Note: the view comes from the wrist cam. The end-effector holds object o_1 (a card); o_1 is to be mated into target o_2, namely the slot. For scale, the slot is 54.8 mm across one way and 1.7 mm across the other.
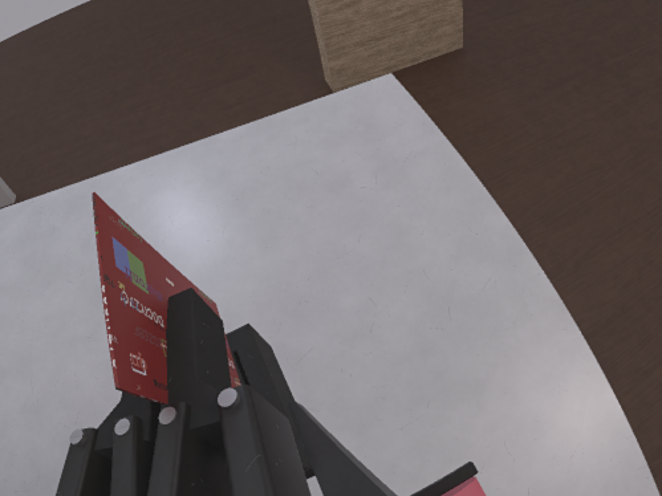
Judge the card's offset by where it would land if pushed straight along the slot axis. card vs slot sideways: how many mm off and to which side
2.4 mm, left
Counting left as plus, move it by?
-2.4 mm
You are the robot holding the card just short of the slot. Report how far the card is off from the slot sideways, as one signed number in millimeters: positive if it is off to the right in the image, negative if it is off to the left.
-2.4 mm
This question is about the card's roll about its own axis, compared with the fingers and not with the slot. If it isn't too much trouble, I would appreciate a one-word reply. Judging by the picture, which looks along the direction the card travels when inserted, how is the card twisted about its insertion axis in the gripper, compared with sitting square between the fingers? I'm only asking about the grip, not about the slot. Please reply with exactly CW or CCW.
CCW
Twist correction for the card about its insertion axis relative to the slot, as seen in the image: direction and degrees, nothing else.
counterclockwise 4°
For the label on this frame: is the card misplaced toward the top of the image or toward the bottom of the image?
Top
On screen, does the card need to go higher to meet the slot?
No
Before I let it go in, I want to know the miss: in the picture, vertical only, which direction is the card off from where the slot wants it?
Up
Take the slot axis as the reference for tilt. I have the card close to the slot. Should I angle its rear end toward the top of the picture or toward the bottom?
Top
